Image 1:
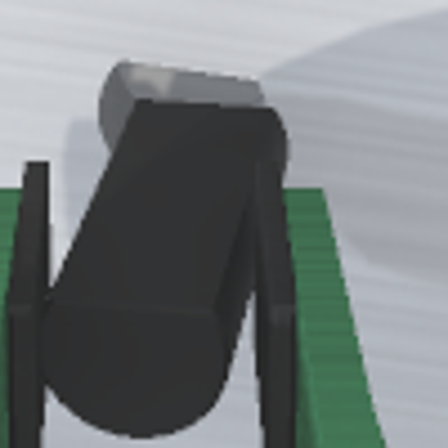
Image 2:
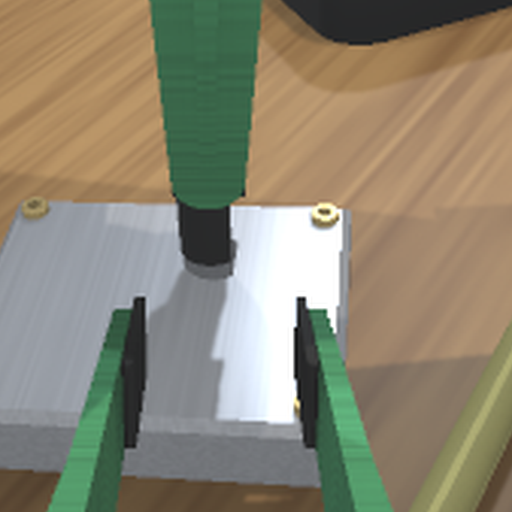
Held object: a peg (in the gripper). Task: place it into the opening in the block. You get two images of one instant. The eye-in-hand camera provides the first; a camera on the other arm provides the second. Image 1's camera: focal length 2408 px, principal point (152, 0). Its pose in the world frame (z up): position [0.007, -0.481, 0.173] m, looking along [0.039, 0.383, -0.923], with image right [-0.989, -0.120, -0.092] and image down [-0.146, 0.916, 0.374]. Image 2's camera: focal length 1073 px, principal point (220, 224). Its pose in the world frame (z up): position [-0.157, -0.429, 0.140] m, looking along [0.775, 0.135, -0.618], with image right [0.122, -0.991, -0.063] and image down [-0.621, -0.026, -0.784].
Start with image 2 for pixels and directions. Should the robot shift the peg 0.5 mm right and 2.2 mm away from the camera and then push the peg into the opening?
Not yet. Tilt the peg's rear end 4° towards the camera, pivoting on its tip. Twist it 7° clockwise, as seen from its rear end. Then make that move, and guide it straight in.
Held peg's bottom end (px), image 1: (206, 144)
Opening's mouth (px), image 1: (182, 115)
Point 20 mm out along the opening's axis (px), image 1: (160, 230)
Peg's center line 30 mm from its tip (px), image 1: (139, 330)
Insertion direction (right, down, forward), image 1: [0.09, -0.37, 0.92]
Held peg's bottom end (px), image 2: (212, 248)
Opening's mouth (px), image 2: (216, 258)
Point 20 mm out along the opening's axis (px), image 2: (209, 180)
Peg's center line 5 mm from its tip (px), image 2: (211, 227)
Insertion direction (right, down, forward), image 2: [0.06, 0.78, 0.62]
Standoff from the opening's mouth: 4.5 mm
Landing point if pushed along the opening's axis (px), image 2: (214, 265)
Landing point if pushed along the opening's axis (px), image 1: (210, 120)
